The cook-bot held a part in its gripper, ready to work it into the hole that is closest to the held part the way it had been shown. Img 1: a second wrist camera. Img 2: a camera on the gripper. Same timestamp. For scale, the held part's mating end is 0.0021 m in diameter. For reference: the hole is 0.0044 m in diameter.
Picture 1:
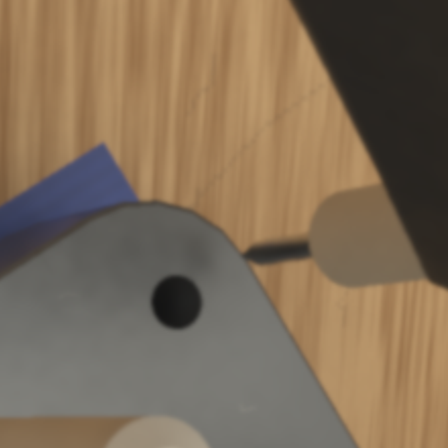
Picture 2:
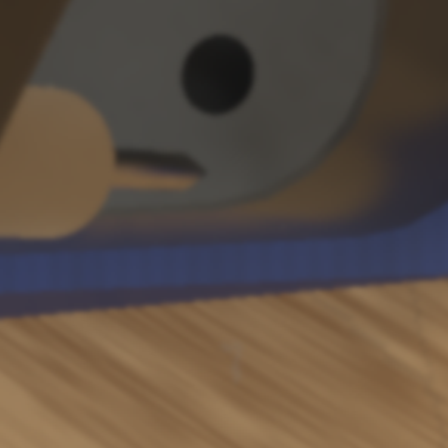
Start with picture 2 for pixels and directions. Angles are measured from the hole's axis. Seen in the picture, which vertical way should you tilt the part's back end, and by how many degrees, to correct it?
Up, 3.9°
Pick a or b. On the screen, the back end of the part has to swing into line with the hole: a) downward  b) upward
b
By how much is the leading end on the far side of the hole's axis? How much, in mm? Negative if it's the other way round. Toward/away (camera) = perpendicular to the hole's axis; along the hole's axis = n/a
-2
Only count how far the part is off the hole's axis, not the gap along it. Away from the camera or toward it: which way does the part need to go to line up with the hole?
away
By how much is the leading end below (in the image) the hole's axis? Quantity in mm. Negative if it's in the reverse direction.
5
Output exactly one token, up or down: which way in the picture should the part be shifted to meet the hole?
up
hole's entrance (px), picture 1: (176, 302)
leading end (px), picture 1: (242, 255)
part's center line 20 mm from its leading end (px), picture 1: (377, 235)
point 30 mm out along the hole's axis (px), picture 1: (352, 280)
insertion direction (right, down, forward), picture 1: [-0.54, 0.04, 0.84]
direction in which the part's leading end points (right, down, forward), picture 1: [-0.60, 0.05, 0.80]
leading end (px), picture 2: (205, 172)
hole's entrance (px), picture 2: (217, 74)
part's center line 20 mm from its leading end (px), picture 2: (11, 161)
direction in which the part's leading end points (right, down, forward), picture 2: [0.57, -0.01, 0.82]
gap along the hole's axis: 3 mm
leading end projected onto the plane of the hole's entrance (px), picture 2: (229, 178)
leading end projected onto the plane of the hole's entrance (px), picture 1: (226, 258)
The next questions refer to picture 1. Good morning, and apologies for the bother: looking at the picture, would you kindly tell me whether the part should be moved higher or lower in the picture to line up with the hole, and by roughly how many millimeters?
Lower, by 3 mm
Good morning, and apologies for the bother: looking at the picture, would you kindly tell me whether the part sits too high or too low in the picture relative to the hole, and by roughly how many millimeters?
Too high, by 3 mm
